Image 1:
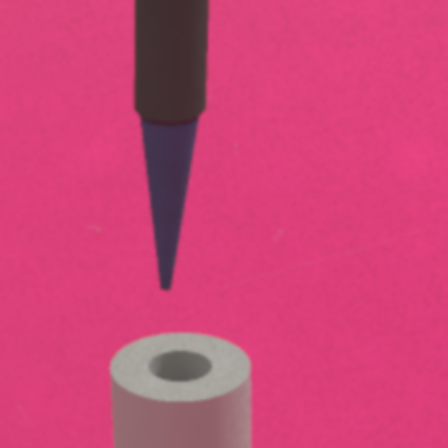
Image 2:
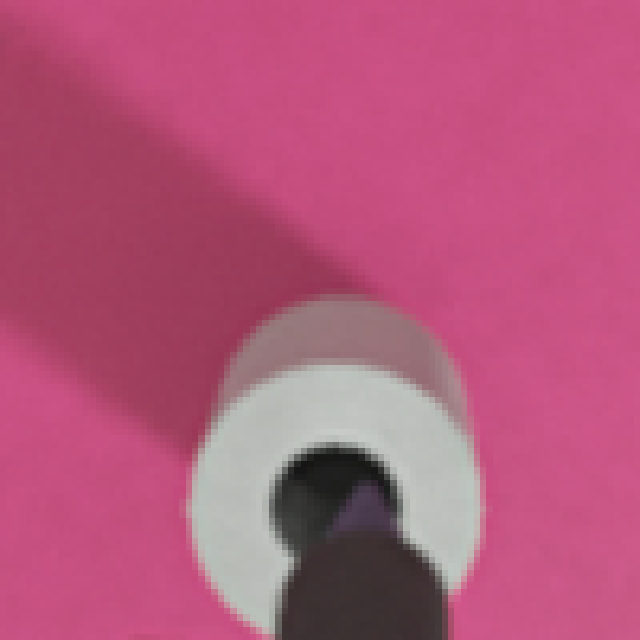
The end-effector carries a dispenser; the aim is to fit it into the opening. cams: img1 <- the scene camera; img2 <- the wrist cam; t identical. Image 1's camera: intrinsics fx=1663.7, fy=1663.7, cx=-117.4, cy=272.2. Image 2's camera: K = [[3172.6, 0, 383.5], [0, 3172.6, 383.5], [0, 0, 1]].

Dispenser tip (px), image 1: (165, 288)
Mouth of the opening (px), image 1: (179, 366)
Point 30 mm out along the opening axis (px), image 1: (174, 163)
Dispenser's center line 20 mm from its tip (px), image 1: (168, 153)
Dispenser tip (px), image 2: (367, 494)
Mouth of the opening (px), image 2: (335, 508)
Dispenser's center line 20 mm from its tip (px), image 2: (364, 580)
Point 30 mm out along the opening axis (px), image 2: (327, 612)
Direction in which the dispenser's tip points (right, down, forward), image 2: [0.00, -0.20, 0.98]
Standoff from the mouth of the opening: 1.04 cm
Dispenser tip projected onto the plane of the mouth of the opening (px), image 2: (368, 464)
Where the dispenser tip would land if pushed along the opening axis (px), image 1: (167, 354)
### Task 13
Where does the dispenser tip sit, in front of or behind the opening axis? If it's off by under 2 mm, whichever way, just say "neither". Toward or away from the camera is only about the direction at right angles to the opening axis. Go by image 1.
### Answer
Behind
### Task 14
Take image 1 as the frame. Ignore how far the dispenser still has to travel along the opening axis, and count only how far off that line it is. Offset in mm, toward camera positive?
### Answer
-3.2 mm
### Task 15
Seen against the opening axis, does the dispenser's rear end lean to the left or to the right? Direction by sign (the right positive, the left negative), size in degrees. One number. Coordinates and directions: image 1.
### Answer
+2
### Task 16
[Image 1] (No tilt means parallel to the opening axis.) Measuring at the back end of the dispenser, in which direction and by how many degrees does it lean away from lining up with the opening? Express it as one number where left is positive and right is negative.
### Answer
-2°
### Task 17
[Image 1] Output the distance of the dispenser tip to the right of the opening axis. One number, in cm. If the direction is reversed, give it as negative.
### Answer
-0.16
